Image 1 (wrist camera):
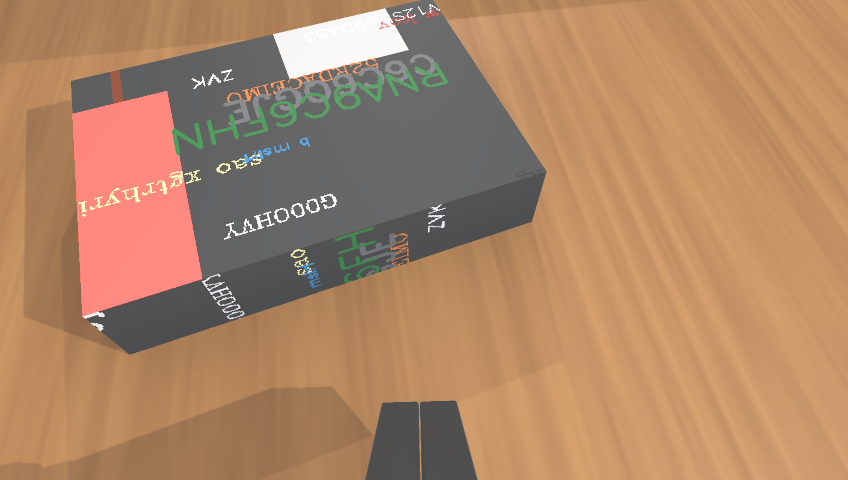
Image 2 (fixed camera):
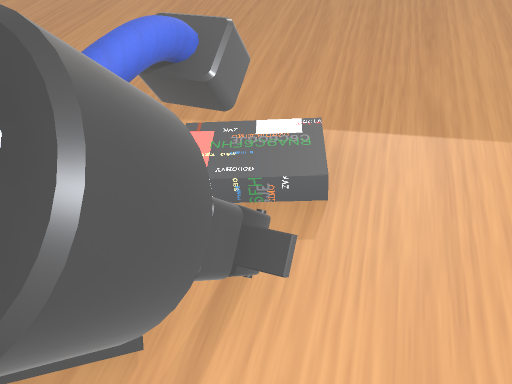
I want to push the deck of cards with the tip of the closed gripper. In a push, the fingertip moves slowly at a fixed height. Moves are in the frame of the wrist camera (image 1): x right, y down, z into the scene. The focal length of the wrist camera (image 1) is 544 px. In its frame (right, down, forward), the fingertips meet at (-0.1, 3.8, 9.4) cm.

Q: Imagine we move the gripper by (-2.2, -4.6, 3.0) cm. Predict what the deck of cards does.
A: It slides along with almost no turn.

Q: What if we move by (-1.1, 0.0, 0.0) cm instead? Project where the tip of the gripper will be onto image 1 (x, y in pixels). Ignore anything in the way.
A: (356, 461)

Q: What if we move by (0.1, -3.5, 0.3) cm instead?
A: (427, 257)
